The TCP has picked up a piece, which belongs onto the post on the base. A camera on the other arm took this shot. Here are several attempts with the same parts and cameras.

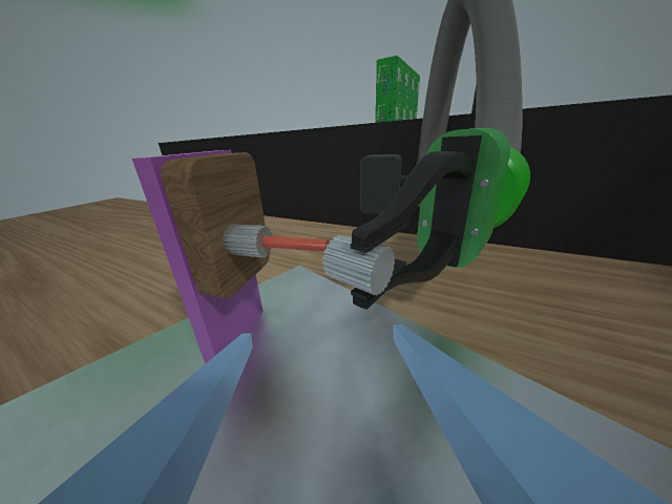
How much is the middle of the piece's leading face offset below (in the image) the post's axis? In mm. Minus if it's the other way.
4.9

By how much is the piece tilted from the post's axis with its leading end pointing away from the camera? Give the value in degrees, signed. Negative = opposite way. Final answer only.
22

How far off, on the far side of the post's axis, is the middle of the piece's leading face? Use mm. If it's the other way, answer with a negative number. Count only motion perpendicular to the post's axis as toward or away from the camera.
-26.2

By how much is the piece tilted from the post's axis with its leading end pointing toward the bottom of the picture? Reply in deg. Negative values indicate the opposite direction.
-10
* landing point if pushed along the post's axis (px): [310, 254]
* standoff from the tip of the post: 12.6 mm

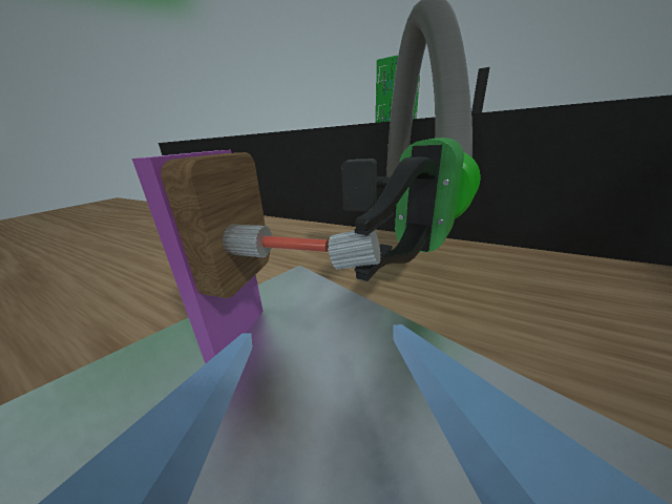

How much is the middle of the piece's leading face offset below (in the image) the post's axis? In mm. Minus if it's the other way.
3.3

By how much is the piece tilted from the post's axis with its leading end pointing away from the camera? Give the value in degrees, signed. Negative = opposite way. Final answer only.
7

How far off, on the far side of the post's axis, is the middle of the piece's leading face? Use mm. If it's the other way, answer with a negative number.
1.5

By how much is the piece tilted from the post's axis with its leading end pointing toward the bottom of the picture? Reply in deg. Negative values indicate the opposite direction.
13
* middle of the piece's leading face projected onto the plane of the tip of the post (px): [327, 251]
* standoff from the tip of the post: 4.8 mm

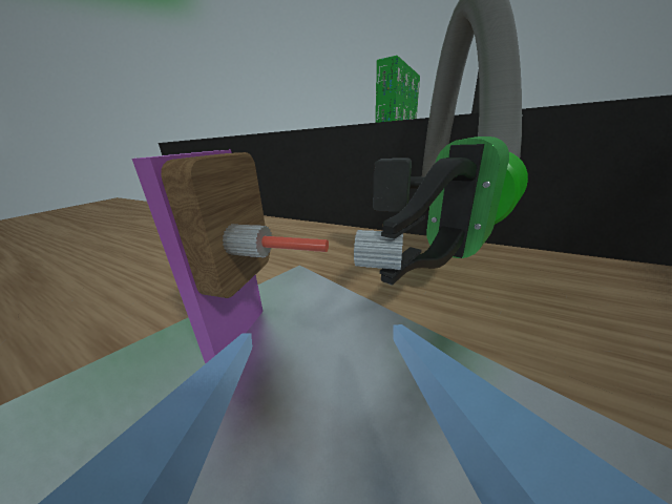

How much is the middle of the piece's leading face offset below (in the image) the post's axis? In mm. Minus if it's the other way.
0.0

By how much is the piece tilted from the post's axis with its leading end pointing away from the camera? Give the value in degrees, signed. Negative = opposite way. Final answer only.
0

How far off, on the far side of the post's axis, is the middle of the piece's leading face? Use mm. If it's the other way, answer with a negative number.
0.0

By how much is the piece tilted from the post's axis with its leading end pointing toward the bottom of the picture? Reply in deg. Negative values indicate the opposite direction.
0
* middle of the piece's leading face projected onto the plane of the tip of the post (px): [326, 245]
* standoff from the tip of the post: 17.5 mm

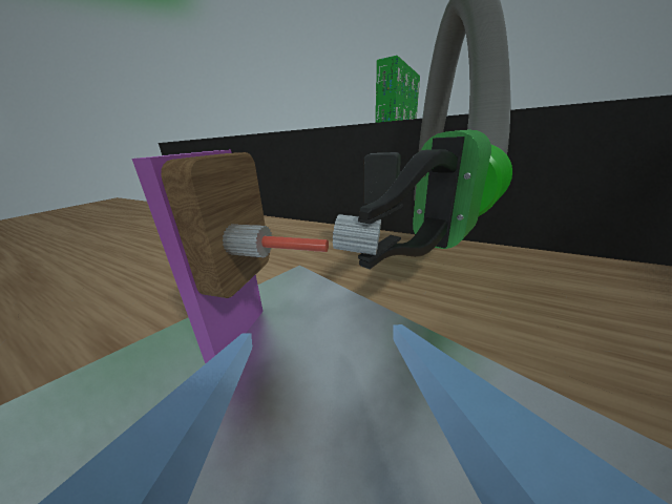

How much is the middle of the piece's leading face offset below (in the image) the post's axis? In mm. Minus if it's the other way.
-8.6

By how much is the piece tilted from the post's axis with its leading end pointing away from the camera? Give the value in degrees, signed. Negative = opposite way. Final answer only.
-2

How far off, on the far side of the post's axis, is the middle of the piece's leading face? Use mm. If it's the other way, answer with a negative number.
2.5

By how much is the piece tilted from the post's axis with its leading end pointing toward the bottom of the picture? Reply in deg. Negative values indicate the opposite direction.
-5
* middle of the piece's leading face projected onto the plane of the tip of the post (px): [329, 231]
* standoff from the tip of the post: 4.9 mm

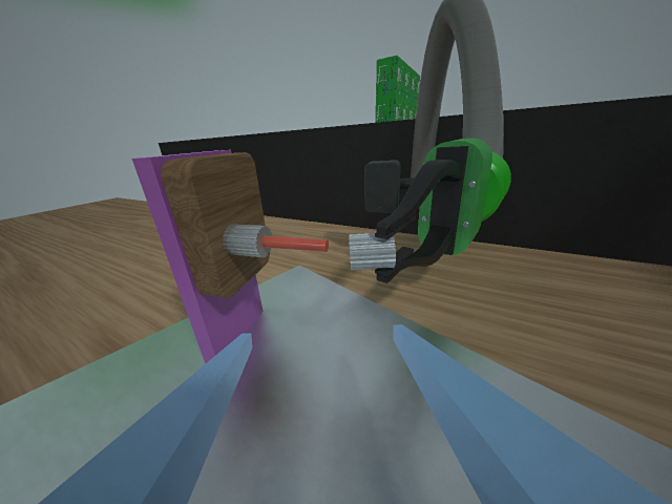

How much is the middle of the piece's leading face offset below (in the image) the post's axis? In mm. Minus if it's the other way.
2.5

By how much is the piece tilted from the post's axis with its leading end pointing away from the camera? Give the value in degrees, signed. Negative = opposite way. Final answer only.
-10

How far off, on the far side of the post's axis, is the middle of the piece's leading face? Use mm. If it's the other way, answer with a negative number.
2.2

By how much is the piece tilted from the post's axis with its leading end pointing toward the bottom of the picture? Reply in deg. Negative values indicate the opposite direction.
7
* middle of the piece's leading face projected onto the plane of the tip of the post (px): [327, 250]
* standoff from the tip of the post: 13.3 mm

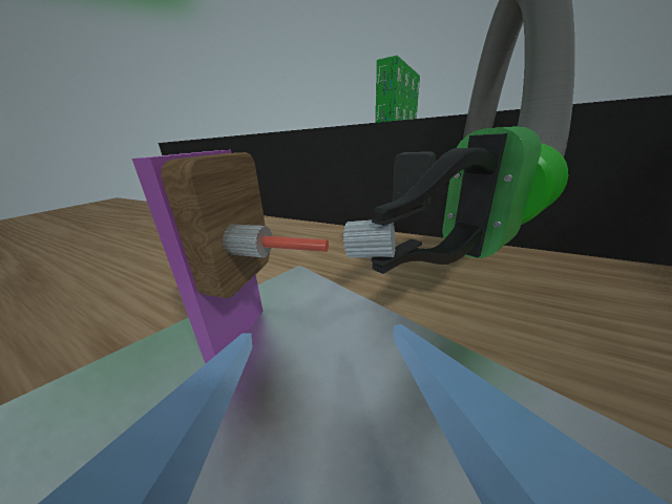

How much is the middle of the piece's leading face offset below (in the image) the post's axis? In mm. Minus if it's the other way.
-4.3

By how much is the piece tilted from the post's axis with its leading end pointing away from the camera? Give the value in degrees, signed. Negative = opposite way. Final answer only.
5

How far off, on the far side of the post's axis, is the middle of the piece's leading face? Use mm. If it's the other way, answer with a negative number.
-1.6

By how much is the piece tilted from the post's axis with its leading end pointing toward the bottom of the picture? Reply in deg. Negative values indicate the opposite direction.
6
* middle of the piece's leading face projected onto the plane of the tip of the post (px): [326, 238]
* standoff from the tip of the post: 13.0 mm

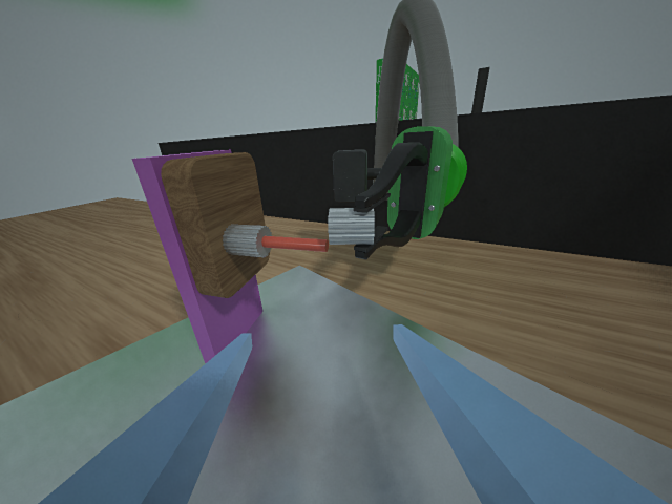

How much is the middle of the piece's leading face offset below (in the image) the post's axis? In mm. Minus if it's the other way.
-11.1

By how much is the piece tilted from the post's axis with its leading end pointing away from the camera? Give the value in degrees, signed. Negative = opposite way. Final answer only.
-10

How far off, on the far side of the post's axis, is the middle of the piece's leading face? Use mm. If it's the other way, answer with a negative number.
-3.2

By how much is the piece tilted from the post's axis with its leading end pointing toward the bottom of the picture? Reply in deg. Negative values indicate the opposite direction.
4
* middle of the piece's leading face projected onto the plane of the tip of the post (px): [326, 226]
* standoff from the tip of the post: 2.0 mm

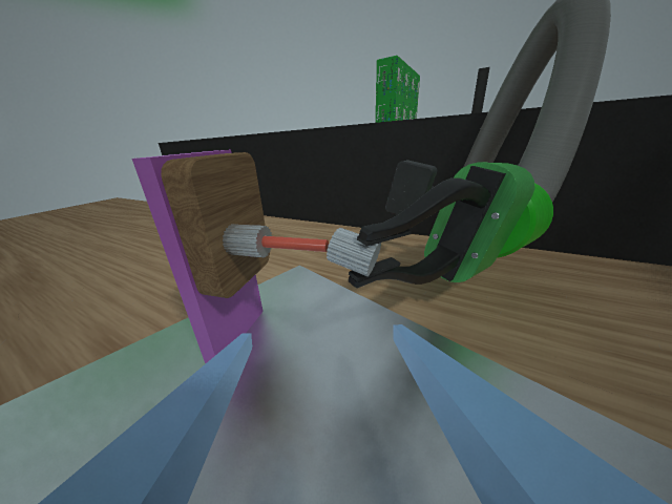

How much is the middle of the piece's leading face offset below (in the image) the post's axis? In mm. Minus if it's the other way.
-1.2

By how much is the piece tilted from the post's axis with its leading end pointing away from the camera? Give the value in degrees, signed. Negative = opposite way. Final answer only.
5

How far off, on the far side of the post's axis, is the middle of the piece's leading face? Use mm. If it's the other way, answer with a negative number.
-0.5

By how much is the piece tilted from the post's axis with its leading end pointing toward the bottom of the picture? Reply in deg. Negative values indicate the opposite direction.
-16
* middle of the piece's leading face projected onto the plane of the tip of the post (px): [326, 243]
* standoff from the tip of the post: 4.8 mm
